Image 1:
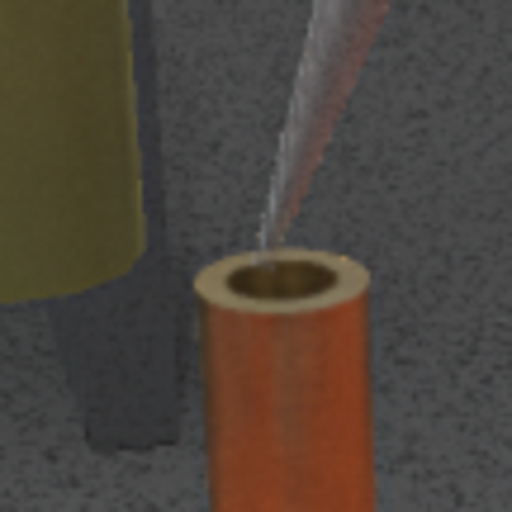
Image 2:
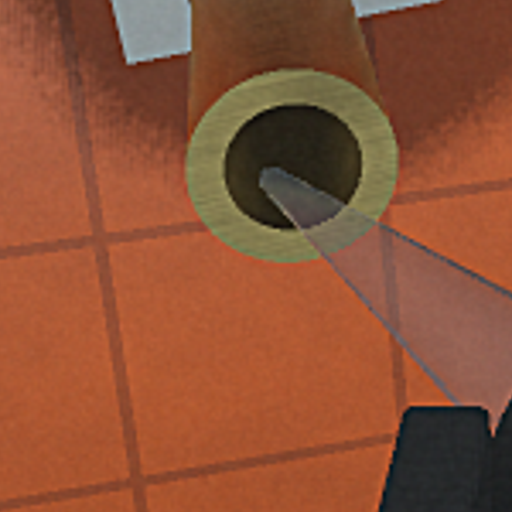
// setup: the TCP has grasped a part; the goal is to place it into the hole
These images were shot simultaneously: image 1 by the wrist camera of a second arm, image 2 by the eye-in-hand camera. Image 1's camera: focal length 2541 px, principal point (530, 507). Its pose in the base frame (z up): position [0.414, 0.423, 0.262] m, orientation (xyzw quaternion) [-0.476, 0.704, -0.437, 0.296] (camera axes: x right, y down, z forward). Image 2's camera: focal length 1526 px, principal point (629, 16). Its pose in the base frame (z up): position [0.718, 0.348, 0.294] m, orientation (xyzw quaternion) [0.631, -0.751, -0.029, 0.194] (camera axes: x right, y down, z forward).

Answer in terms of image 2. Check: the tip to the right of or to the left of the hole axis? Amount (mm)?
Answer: left, 2.1 mm

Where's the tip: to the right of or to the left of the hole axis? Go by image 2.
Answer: left

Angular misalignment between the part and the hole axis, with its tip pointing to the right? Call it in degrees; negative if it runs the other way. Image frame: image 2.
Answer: -21

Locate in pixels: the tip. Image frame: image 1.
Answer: (262, 265)

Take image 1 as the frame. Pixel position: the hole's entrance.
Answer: (282, 280)

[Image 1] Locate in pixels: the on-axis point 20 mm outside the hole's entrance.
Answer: (274, 101)

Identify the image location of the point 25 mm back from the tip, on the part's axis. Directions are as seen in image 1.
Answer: (336, 48)

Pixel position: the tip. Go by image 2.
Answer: (270, 178)

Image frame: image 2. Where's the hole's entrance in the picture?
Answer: (293, 167)

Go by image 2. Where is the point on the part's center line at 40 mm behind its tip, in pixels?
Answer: (502, 361)

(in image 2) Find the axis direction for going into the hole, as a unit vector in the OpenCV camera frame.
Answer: [-0.25, -0.29, 0.92]

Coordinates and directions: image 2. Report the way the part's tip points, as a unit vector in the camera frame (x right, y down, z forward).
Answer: [-0.59, -0.23, 0.78]

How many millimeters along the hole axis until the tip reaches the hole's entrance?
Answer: 1.9 mm

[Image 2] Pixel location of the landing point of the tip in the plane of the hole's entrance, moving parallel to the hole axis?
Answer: (269, 170)

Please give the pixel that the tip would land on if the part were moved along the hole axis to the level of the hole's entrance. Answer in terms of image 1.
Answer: (262, 281)

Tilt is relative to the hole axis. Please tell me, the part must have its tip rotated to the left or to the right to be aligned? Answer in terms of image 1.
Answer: To the right.

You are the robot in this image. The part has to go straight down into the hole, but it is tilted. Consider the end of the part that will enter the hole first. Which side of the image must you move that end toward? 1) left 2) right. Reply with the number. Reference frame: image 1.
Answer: 2
